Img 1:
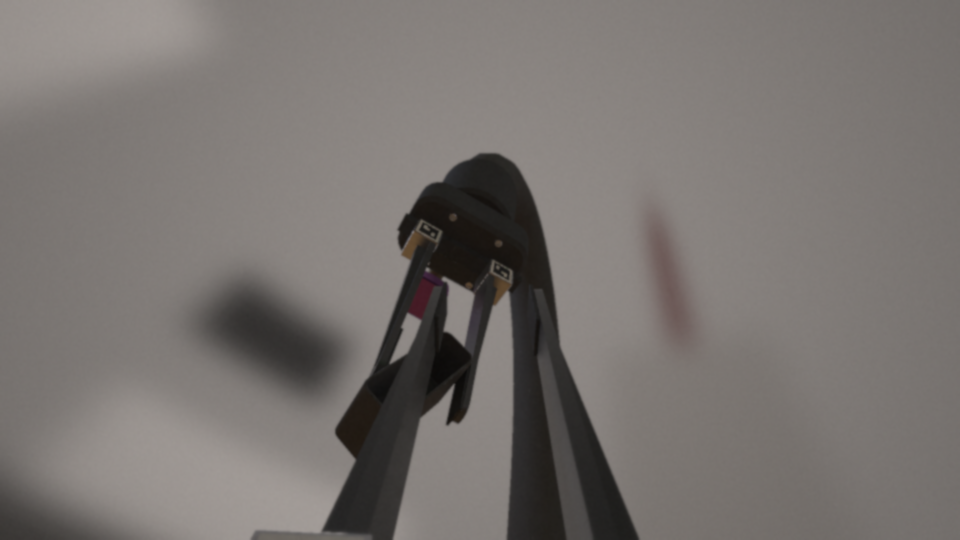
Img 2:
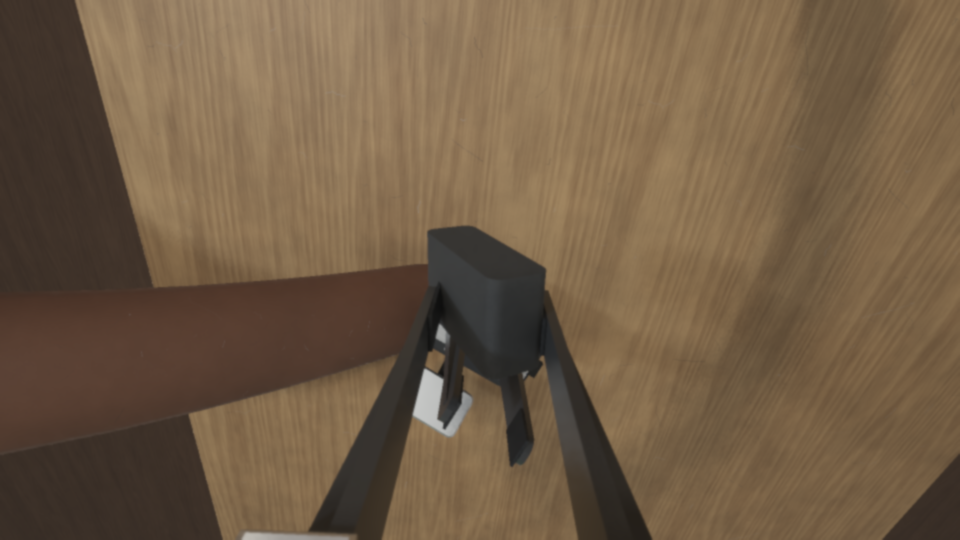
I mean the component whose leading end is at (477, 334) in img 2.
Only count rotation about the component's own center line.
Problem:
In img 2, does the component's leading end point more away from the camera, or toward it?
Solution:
away

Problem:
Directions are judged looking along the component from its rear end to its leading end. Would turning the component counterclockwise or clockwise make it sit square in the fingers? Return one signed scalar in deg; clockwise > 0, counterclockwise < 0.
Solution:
+28

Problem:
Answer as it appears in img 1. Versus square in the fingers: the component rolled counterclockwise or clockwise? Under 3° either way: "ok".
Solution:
clockwise
